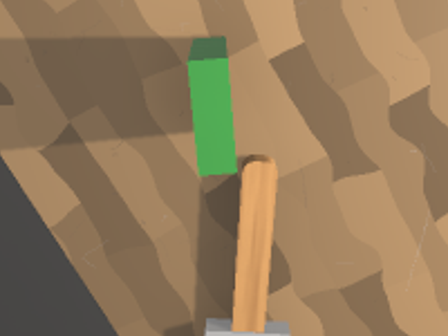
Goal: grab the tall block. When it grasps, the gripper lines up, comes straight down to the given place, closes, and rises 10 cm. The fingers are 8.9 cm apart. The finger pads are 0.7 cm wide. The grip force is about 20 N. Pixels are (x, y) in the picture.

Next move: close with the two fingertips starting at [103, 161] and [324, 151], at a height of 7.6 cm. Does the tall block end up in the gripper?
No.
